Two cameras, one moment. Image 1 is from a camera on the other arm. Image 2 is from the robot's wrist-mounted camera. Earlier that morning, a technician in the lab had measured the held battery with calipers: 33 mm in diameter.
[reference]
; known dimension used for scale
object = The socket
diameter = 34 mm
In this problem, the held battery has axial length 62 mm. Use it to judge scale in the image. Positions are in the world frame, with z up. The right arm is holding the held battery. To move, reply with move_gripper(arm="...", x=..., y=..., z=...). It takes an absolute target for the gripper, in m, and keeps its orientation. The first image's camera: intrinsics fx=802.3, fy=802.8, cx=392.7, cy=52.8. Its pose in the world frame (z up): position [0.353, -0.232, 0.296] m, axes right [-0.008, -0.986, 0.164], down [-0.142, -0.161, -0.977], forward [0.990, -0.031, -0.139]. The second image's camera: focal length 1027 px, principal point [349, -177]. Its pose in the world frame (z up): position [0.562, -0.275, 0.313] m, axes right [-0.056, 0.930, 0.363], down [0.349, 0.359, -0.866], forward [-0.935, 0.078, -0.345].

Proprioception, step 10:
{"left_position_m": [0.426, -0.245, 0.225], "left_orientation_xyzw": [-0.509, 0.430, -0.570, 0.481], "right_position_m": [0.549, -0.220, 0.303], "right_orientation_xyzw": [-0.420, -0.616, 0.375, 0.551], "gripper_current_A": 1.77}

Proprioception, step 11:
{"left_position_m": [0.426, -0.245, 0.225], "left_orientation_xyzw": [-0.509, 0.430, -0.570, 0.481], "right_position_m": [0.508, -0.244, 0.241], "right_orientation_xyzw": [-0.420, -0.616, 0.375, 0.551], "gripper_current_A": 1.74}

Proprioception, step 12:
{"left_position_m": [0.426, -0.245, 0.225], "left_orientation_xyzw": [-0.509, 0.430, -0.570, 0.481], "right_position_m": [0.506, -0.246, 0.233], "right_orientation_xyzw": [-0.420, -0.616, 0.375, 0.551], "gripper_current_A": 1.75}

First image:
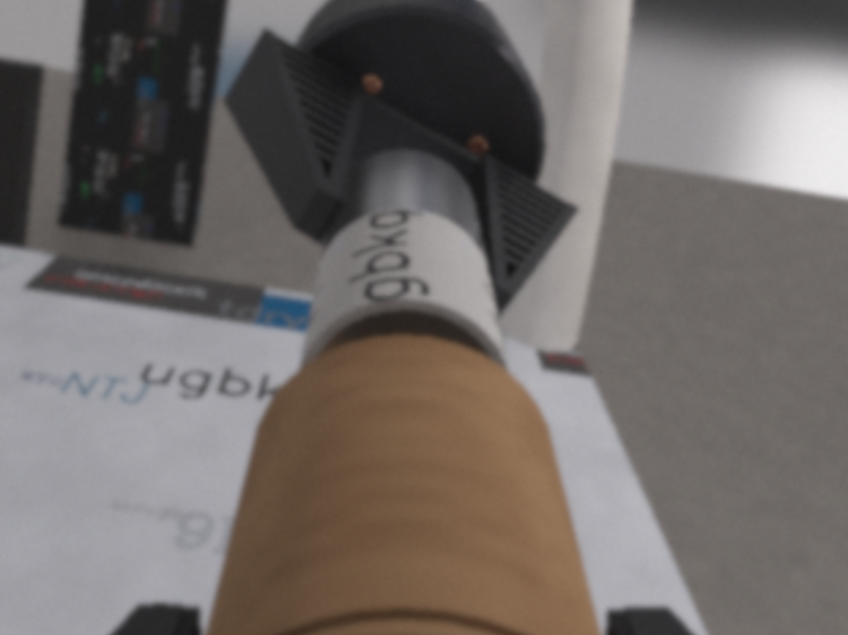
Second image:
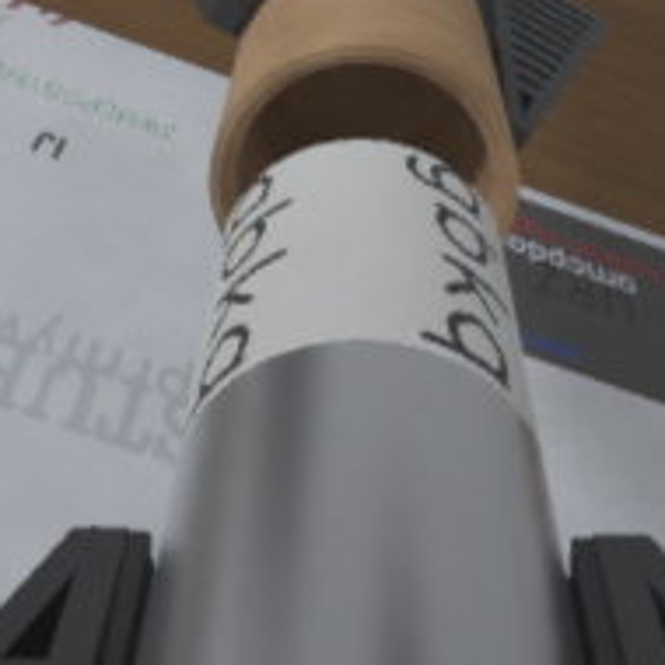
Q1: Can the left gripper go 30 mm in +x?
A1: move_gripper(arm="left", x=0.456, y=-0.245, z=0.225)
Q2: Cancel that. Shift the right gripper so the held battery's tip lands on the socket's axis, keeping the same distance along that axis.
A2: move_gripper(arm="right", x=0.506, y=-0.246, z=0.233)
